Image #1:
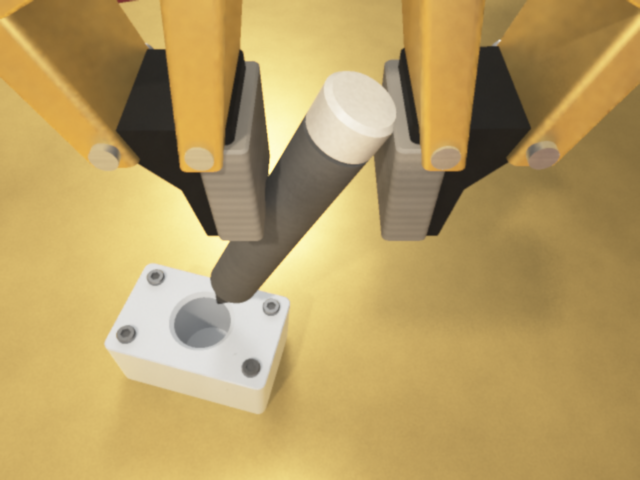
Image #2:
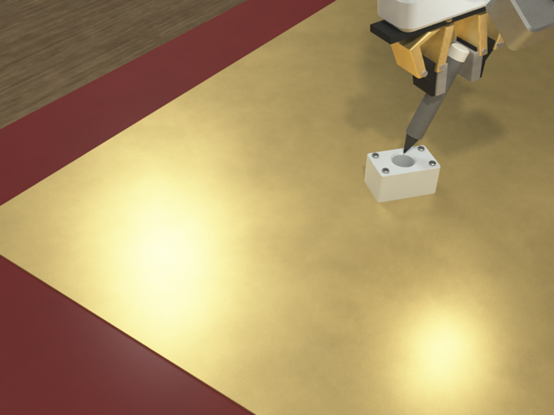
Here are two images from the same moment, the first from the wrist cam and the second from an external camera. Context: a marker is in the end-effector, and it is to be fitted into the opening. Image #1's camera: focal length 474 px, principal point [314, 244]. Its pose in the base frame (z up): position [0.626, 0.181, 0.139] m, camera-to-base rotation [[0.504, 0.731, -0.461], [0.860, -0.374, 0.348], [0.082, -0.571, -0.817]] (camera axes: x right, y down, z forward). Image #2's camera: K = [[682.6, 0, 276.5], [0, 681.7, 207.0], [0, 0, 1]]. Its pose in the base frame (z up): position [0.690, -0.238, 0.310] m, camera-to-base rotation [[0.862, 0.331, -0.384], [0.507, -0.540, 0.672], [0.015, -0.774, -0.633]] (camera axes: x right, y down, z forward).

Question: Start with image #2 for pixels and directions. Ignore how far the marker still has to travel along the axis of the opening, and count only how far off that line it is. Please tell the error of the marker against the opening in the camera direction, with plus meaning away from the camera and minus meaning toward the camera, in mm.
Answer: +7.2 mm
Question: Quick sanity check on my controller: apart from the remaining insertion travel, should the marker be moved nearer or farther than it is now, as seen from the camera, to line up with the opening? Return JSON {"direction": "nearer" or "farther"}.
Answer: {"direction": "nearer"}
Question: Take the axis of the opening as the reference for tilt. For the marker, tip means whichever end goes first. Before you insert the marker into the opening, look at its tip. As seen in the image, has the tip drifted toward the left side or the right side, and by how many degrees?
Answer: The left side, 18 degrees
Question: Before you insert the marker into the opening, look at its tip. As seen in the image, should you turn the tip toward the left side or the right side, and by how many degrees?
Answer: The right side, 18 degrees
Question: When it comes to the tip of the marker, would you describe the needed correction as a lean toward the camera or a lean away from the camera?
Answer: Away
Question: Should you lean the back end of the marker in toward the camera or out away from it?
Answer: toward
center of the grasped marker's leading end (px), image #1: [218, 302]
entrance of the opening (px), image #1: [202, 319]
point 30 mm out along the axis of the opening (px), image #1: [189, 269]
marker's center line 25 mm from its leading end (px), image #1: [242, 269]
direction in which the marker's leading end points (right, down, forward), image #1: [-0.42, 0.46, 0.79]
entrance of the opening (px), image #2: [403, 159]
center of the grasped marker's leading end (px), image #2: [404, 152]
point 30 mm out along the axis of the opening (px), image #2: [408, 127]
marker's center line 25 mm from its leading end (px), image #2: [418, 126]
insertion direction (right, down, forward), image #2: [-0.01, 0.77, 0.63]
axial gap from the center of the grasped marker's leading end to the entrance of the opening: 0.0017 m
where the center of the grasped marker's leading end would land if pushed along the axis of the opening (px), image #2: [403, 154]
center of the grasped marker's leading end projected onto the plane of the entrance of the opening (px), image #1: [219, 304]
